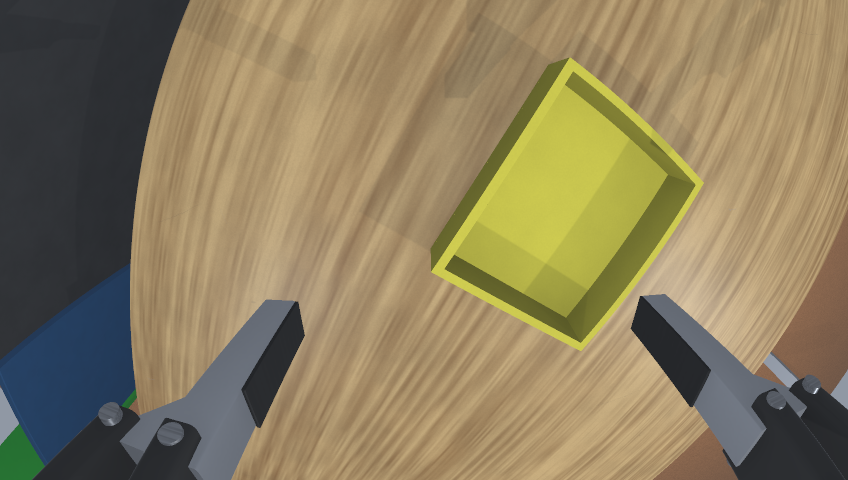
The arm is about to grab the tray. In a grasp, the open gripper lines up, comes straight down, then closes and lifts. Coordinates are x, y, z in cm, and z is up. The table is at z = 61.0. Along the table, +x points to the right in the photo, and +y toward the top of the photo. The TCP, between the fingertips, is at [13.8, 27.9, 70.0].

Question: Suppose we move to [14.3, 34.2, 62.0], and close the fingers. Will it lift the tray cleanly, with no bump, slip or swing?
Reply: No.

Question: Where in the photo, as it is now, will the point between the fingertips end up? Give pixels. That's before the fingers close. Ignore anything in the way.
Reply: [469, 79]

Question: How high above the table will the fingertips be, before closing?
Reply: 1.0 cm
